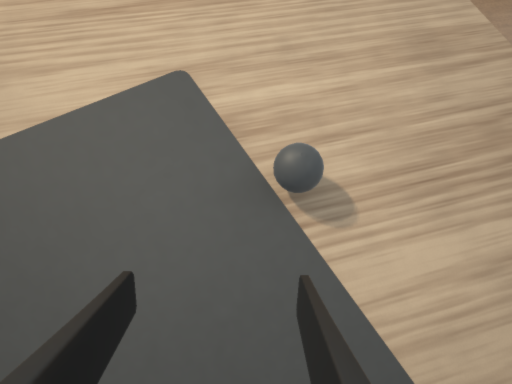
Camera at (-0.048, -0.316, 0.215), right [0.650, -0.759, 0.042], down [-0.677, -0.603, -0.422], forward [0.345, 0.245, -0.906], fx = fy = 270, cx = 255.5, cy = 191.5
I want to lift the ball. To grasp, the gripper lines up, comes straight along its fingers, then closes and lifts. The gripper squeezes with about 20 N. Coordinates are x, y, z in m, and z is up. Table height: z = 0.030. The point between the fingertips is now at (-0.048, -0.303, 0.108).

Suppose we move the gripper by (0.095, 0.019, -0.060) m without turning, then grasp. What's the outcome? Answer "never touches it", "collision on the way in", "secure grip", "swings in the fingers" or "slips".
secure grip

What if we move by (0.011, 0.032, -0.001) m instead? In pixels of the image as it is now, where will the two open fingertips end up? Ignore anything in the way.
(107, 215) and (251, 219)

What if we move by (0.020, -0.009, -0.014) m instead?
(198, 270) and (335, 274)

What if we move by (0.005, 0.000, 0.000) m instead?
(146, 280) and (305, 283)

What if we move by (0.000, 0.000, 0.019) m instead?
(113, 285) and (308, 289)

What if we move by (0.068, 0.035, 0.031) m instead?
(190, 78) and (345, 85)

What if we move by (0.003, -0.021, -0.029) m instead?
(194, 322) and (326, 325)

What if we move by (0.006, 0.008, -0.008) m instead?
(141, 267) and (287, 270)
